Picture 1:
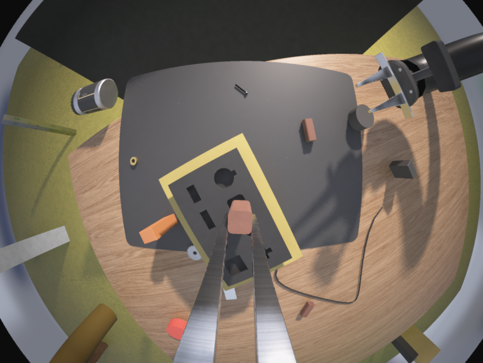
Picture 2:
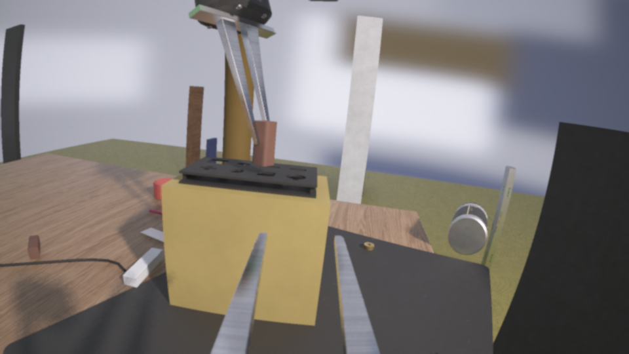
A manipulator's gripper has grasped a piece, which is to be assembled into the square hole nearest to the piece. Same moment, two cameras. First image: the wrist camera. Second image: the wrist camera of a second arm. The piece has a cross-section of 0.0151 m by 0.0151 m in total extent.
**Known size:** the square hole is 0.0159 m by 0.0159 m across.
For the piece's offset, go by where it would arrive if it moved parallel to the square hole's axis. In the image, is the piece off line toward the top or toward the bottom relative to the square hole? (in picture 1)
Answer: Toward the bottom

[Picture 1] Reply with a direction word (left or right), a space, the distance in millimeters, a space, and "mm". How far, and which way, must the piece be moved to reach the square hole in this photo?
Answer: left 3 mm

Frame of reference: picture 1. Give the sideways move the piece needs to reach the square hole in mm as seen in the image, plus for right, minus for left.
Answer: -3 mm

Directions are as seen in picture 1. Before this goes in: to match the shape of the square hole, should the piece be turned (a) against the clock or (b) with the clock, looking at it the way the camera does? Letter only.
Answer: a
